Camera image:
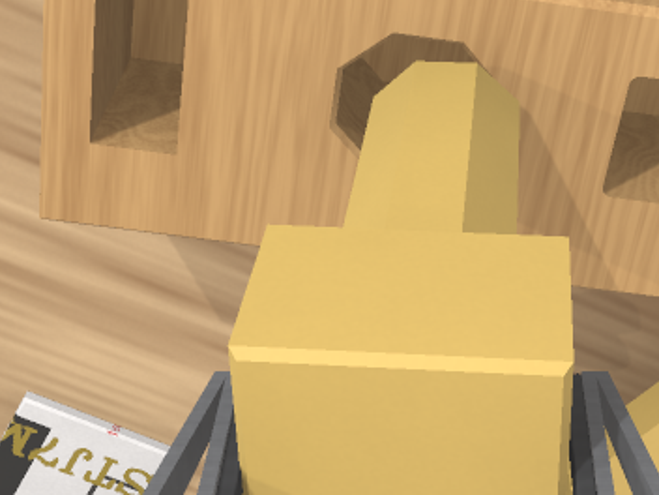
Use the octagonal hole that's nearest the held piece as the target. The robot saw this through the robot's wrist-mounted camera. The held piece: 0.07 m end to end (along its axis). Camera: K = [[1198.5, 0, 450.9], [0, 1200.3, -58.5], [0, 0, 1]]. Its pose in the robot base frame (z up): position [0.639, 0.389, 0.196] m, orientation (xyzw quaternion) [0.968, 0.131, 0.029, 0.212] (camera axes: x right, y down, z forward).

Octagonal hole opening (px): (416, 109)
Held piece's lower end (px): (446, 125)
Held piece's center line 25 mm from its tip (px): (434, 223)
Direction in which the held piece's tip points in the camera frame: [0.06, -0.41, 0.91]
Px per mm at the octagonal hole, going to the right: 6.3
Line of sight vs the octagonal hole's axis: 33 degrees
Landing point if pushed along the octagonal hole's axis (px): (446, 118)
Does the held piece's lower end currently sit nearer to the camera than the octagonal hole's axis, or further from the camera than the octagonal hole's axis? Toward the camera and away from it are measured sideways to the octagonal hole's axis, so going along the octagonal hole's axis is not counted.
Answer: Further
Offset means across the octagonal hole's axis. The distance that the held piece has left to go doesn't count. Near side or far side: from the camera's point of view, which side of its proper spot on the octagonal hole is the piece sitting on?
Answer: Far side
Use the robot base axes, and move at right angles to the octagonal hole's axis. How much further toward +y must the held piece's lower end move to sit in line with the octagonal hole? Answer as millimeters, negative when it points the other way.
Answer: 0.4
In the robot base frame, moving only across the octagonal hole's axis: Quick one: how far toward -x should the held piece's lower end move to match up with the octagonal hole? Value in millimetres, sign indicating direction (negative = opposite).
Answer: 5.1
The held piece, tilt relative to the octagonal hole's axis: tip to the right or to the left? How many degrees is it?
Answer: 4 degrees right
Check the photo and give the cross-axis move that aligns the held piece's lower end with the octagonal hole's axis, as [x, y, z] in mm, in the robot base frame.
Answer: [-5.1, 0.4, 0.0]
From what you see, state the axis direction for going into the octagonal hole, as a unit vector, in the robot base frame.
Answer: [0.00, 0.00, -1.00]
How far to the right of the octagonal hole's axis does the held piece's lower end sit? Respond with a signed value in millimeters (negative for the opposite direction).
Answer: 4.9
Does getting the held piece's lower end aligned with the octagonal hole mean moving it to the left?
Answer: Yes
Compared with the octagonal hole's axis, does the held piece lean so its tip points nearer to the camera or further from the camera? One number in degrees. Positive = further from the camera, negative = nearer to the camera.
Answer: 0
